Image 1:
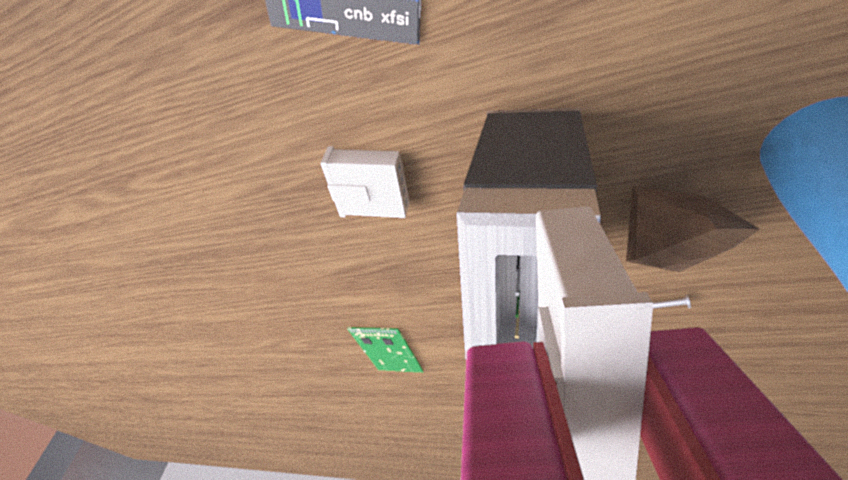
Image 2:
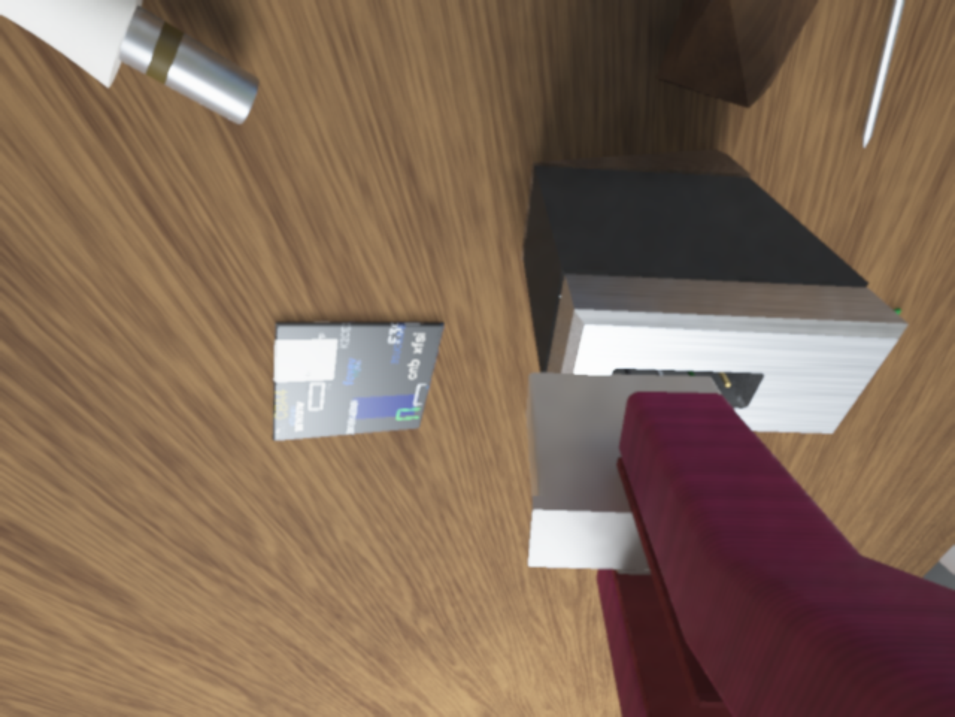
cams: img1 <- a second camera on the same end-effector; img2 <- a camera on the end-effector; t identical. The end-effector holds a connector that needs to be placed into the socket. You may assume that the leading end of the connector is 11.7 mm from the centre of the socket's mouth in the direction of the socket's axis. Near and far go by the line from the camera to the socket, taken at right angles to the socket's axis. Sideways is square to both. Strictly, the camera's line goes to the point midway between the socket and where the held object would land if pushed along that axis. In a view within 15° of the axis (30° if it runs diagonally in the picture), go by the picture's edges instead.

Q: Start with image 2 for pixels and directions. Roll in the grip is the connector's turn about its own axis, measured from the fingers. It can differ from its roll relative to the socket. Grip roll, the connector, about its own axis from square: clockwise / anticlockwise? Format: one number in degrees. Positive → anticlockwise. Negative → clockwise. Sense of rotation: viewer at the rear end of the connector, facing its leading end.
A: 0.4
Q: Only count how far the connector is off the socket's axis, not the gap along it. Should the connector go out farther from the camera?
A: Yes
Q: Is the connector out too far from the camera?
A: No
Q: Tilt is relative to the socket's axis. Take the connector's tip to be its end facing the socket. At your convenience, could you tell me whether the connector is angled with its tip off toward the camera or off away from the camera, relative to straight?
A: Away
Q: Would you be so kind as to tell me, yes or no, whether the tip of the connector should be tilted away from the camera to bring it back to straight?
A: No
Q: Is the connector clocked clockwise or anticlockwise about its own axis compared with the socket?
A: anticlockwise
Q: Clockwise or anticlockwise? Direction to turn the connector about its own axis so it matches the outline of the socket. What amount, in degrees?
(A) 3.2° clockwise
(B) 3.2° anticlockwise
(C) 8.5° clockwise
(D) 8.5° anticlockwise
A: A
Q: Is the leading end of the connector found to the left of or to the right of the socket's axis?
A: left
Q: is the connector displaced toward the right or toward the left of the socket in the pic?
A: toward the left
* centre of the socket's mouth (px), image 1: (516, 309)
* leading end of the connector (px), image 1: (563, 280)
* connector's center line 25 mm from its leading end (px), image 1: (599, 390)
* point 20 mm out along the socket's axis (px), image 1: (511, 381)
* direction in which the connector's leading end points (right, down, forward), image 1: [0.09, -0.47, 0.88]
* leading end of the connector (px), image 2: (616, 396)
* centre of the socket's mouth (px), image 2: (682, 388)
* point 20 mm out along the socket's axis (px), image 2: (723, 478)
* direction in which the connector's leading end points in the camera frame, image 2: [0.04, -0.52, 0.85]
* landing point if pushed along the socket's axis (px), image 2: (601, 349)
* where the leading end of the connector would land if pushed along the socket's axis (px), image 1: (561, 244)
